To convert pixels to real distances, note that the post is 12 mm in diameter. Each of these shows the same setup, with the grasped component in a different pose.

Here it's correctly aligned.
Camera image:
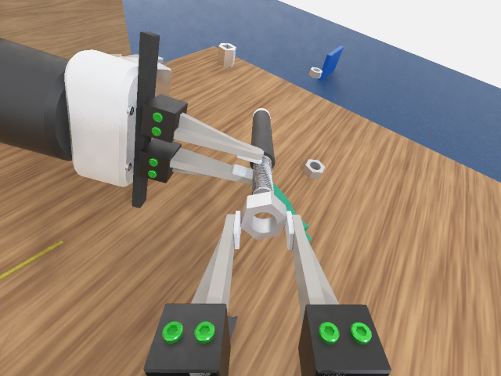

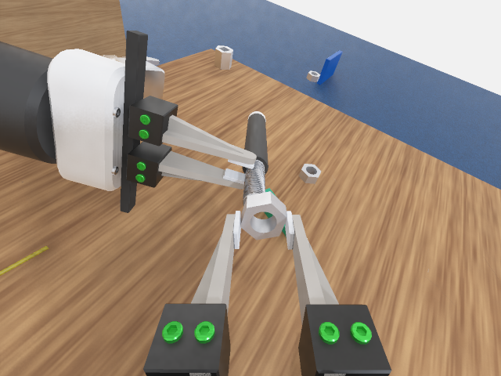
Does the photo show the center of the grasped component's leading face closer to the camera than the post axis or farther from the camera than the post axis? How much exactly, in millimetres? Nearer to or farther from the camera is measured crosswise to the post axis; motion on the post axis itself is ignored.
Farther, 1 mm

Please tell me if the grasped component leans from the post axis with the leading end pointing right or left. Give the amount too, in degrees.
0.0°
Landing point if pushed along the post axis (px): (263, 204)

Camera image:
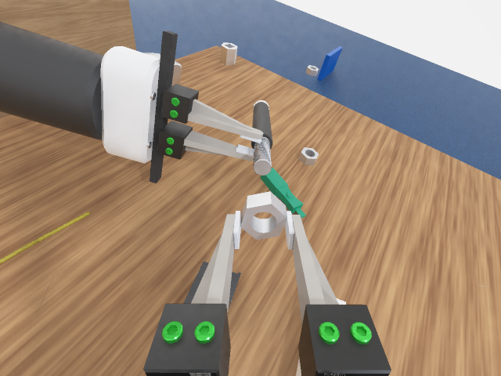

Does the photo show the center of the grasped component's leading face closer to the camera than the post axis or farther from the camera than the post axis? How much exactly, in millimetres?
0 mm

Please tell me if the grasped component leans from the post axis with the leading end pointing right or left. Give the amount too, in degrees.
Left, 0.1°
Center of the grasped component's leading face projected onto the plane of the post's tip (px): (262, 167)

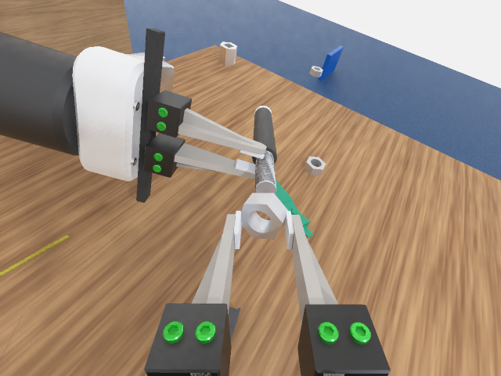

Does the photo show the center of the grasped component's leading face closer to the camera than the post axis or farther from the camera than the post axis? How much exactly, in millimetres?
Farther, 1 mm

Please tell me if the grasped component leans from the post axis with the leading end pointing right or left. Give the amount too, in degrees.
Right, 20.4°
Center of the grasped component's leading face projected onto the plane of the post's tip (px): (266, 192)

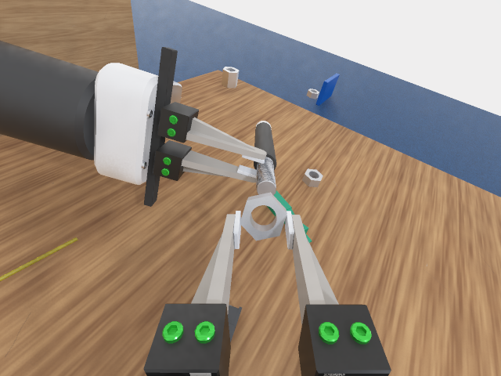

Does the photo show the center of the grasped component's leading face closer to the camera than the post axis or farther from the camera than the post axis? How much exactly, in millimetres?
0 mm

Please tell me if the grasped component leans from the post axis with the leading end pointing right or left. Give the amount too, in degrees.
Right, 1.0°
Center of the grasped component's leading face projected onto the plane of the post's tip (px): (263, 190)

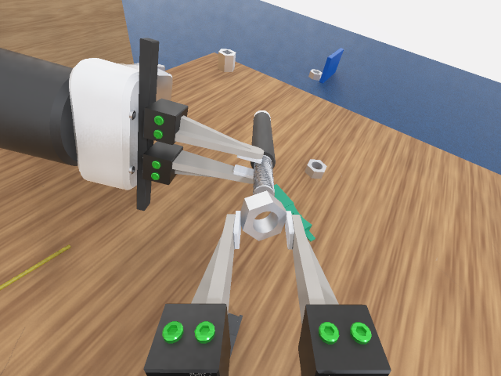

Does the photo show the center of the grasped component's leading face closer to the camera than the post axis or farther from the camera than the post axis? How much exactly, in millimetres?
0 mm

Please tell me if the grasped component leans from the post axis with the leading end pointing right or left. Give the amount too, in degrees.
Left, 14.9°
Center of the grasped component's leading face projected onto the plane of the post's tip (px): (259, 195)

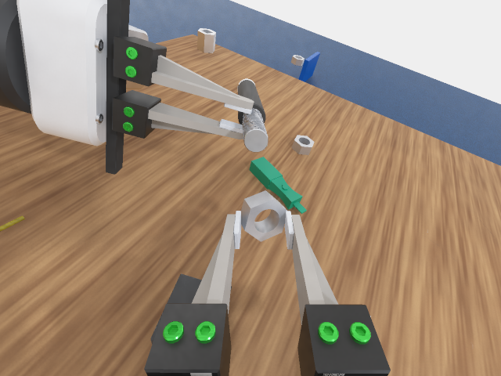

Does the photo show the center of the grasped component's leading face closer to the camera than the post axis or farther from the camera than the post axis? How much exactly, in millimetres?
Farther, 31 mm

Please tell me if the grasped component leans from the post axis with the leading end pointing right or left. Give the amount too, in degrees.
Left, 16.0°
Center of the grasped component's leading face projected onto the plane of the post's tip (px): (257, 197)
